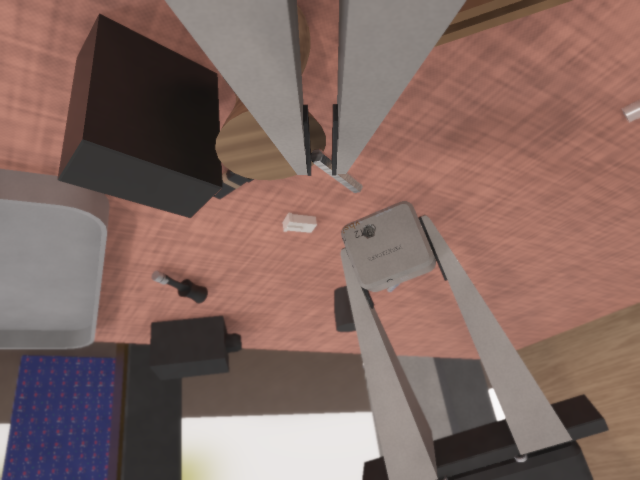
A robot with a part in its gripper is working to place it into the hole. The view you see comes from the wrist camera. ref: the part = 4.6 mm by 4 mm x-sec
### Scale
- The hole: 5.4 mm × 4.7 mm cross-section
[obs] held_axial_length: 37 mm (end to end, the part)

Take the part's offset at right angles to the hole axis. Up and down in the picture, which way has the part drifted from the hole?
Up

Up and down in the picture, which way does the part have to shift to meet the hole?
Down

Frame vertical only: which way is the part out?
Toward the top

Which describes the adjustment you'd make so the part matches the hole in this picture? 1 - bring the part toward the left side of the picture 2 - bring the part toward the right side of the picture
1

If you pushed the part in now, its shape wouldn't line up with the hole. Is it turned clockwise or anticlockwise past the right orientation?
It's turned clockwise past it.

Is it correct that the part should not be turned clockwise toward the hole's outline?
Yes

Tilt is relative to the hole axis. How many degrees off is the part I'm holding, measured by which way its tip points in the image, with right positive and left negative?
6°
